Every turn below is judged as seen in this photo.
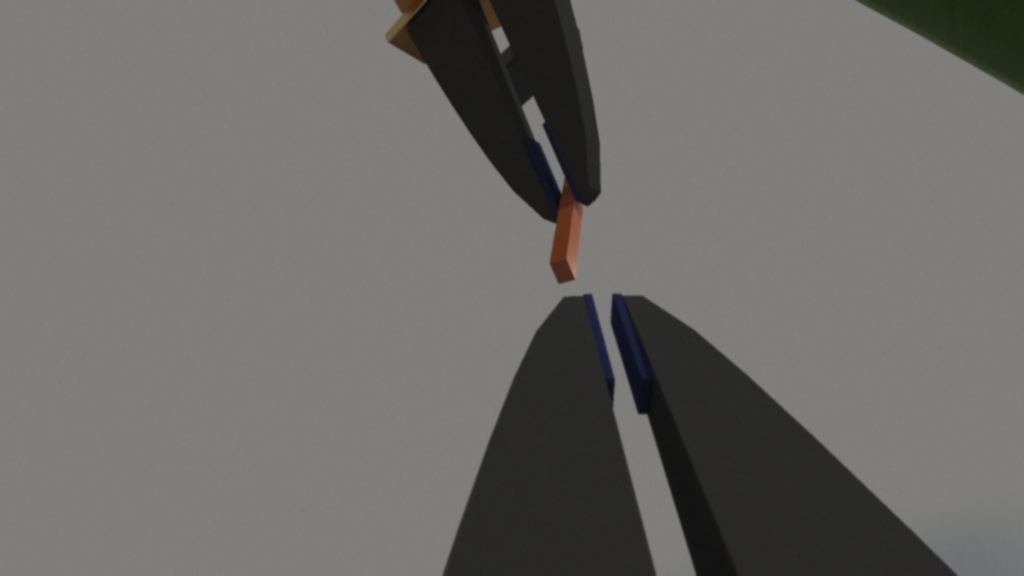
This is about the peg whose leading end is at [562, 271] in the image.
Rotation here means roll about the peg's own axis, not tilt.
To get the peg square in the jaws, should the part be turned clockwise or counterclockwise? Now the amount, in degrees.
Counterclockwise, 19.8°

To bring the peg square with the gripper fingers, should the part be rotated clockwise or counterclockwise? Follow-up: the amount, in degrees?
Counterclockwise, 19.8°
